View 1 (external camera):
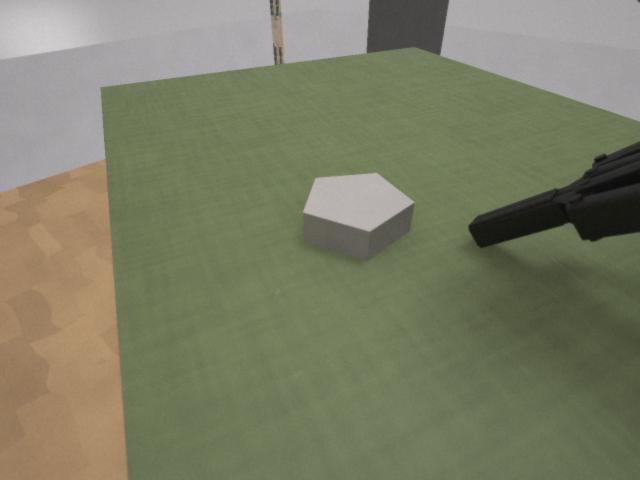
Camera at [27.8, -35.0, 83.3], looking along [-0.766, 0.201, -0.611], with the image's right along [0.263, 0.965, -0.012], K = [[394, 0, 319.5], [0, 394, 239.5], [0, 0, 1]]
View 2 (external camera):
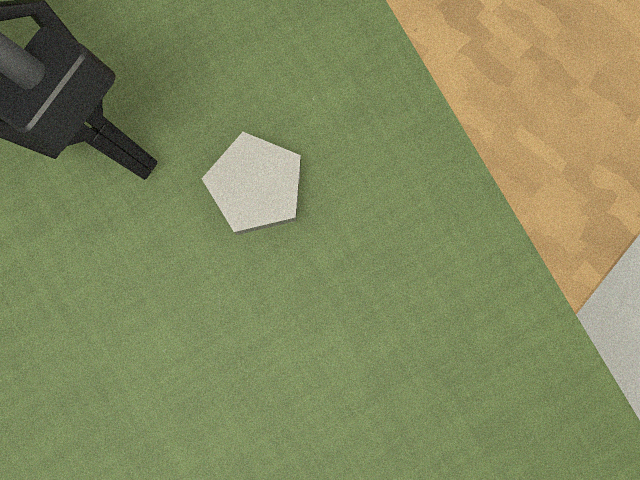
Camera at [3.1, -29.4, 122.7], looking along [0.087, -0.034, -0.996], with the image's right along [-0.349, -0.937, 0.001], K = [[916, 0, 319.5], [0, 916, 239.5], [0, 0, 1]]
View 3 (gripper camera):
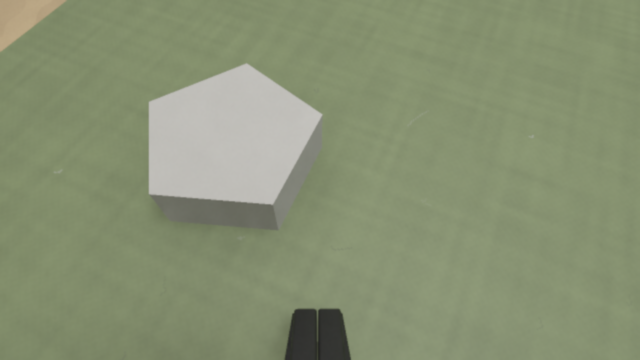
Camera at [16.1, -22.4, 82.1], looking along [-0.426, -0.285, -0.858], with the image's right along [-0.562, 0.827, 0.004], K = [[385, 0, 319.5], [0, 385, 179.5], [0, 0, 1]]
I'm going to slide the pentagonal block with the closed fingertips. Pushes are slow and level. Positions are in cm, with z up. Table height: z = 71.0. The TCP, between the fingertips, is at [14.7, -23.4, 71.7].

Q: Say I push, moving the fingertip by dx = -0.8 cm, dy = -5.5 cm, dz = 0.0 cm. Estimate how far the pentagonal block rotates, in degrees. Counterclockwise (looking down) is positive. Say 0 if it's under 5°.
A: -20

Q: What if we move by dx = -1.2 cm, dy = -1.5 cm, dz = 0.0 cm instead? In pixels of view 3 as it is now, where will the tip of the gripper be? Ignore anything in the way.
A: [300, 260]

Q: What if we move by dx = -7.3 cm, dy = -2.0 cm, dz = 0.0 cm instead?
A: [387, 115]
